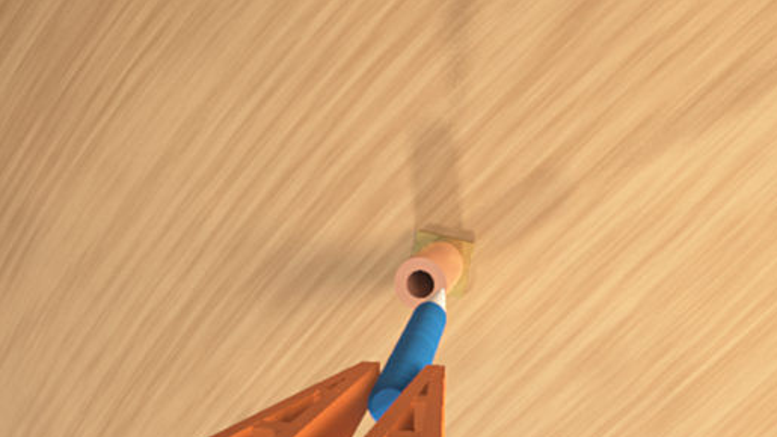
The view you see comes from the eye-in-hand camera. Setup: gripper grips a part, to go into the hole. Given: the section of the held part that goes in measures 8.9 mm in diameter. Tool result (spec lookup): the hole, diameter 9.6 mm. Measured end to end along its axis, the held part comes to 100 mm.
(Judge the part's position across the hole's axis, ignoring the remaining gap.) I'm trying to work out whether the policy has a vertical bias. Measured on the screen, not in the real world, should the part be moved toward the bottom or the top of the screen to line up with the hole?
Top

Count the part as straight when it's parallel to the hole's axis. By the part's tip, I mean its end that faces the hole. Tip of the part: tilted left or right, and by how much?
Left by 4°

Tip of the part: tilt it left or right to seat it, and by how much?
Right by 4°

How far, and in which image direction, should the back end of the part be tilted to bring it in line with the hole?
4° to the left

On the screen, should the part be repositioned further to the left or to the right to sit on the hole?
It should be repositioned further to the left.
